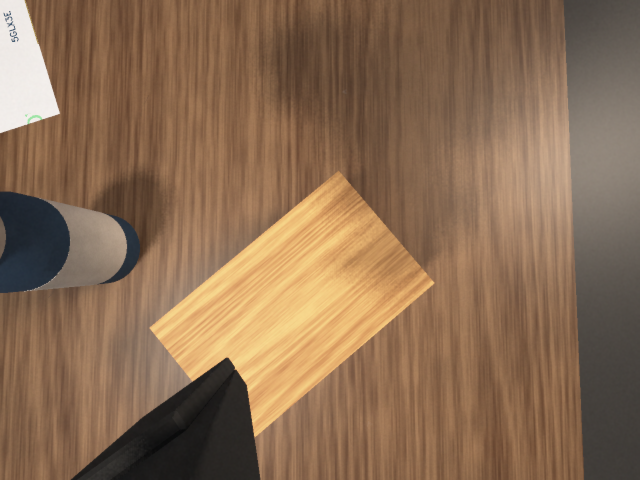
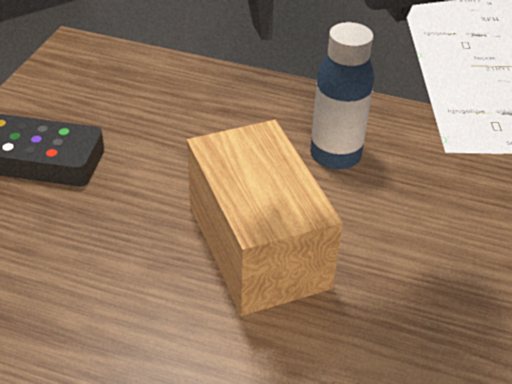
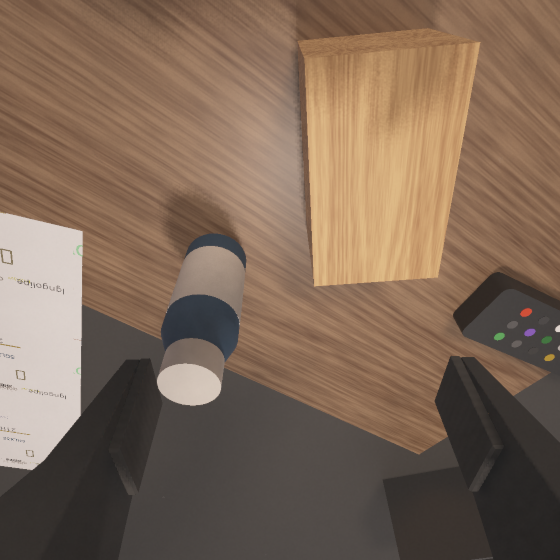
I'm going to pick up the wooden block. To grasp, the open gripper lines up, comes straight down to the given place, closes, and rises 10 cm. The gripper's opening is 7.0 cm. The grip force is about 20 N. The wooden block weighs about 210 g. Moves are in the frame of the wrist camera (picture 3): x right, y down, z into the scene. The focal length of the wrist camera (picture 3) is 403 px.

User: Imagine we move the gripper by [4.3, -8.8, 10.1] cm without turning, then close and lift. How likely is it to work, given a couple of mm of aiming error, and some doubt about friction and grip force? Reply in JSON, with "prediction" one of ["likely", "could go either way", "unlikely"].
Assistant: {"prediction": "could go either way"}

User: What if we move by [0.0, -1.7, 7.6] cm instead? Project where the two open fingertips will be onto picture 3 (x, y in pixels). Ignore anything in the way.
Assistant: [210, 297] and [371, 296]

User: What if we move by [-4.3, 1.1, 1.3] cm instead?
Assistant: [17, 409] and [267, 407]

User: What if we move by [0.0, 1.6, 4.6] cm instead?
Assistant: [196, 392] and [390, 391]

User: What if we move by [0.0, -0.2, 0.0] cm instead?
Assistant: [157, 372] and [441, 370]

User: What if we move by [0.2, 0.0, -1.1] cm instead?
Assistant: [152, 392] and [470, 390]

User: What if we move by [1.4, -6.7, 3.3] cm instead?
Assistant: [230, 149] and [444, 148]

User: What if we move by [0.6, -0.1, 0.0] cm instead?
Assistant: [181, 375] and [465, 373]
